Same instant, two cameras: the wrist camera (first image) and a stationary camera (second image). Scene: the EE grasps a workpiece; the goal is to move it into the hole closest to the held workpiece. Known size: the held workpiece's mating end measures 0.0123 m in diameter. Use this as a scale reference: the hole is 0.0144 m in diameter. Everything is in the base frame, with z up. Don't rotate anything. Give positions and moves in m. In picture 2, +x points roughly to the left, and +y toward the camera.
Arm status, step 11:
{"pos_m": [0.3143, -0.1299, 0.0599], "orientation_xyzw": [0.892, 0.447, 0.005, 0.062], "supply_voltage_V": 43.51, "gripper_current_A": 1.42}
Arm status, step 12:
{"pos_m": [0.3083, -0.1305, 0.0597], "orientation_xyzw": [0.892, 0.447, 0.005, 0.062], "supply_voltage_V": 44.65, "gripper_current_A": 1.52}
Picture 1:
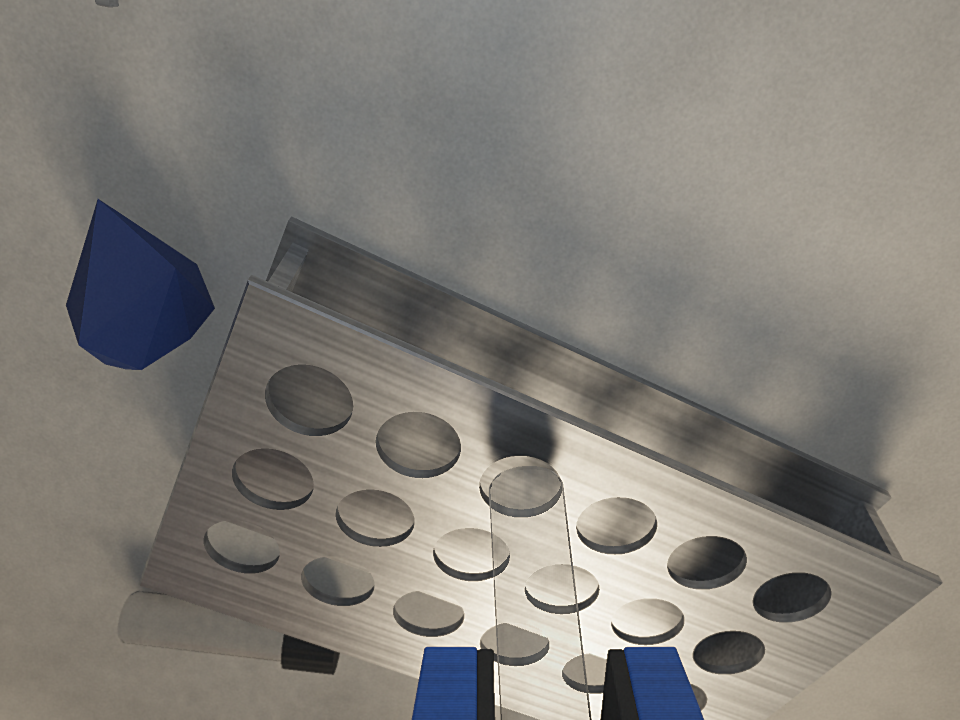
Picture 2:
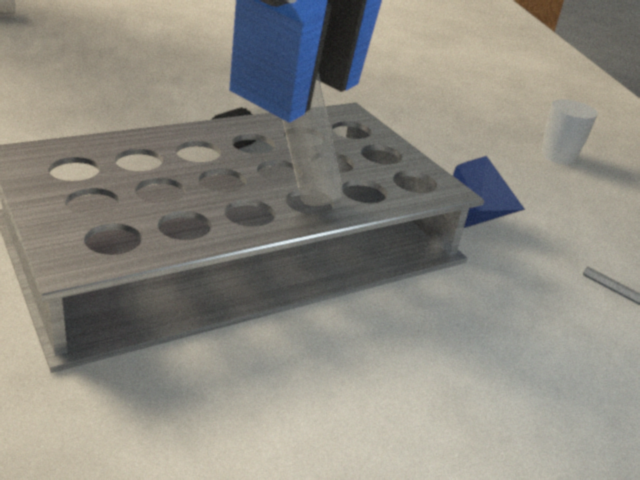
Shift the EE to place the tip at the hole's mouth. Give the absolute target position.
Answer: [0.3115, -0.1338, 0.0561]

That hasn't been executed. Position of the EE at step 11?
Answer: [0.3143, -0.1299, 0.0599]

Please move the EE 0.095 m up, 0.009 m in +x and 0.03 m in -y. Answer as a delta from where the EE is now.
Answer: [0.0090, -0.0300, 0.0950]
